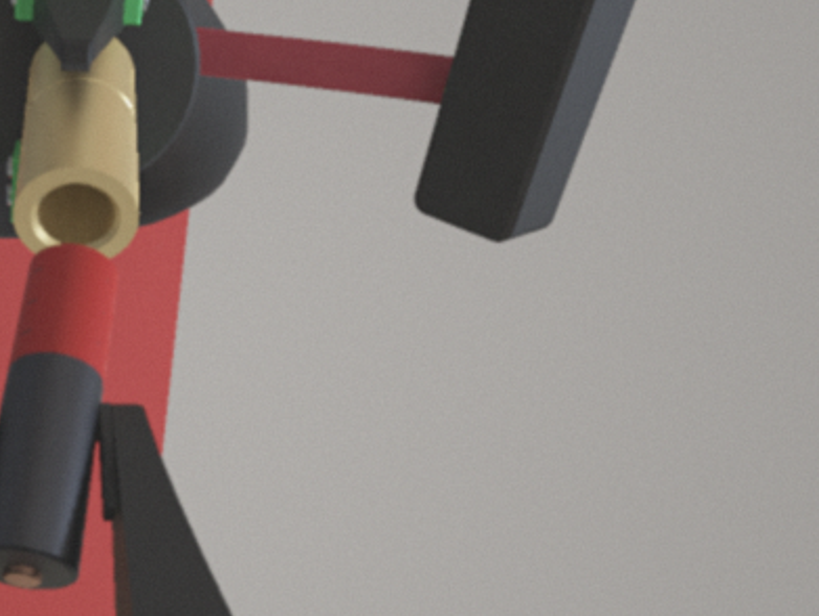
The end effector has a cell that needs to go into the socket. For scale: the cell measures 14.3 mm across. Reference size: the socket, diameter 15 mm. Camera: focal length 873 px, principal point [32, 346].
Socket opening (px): [75, 219]
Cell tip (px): [73, 271]
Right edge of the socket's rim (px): [115, 220]
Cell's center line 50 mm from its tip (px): [23, 571]
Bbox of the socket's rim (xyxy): [36, 187, 115, 248]
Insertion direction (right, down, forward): [0.06, -0.73, 0.68]
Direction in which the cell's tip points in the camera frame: [0.16, -0.81, 0.57]
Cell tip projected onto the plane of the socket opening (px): [77, 169]
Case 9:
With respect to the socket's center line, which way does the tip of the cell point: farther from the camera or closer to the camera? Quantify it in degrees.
Closer, 8°
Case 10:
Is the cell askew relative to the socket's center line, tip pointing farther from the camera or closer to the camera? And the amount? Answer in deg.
Closer, 8°
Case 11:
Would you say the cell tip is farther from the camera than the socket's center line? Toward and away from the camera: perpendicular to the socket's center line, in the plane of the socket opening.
No
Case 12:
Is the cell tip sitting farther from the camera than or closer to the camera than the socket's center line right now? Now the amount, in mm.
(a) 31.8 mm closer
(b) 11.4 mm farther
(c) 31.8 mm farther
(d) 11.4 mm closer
d
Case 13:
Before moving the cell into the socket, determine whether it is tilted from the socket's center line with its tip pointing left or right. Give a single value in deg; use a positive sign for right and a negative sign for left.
5
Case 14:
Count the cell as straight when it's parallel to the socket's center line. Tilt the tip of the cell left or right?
Left
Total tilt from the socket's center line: 9°
